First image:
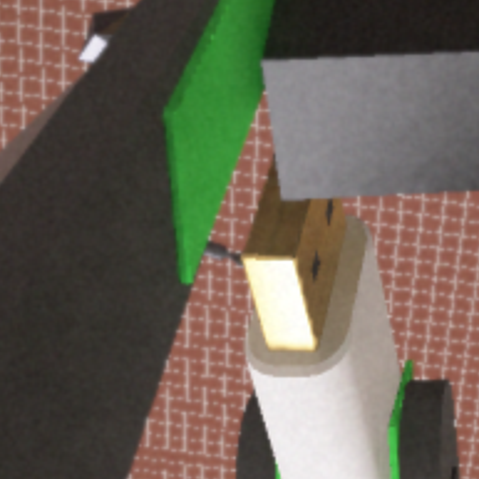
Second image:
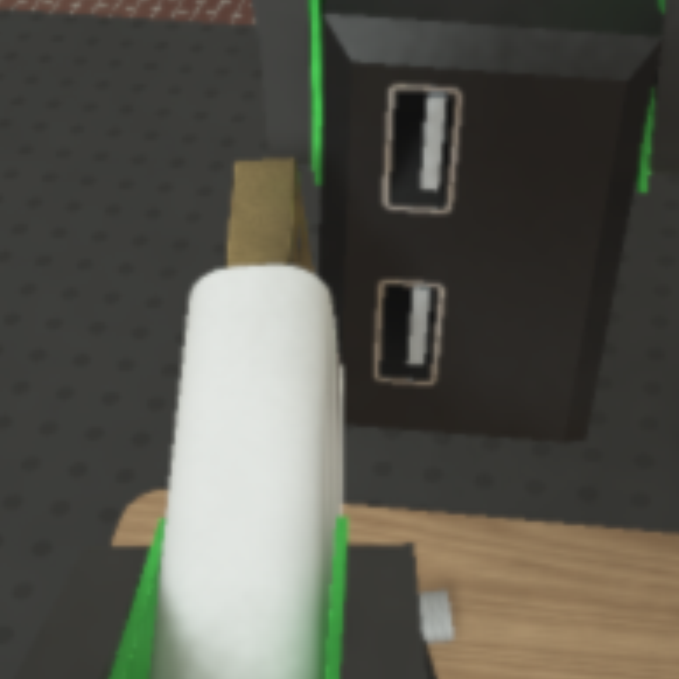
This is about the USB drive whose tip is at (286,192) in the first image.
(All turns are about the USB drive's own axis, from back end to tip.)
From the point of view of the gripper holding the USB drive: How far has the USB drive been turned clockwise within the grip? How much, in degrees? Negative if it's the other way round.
-4

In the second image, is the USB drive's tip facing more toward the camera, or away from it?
Away

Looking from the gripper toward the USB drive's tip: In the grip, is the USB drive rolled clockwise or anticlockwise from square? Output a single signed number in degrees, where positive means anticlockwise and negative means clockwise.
4

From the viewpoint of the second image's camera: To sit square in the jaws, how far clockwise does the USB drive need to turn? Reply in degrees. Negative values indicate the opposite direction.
4
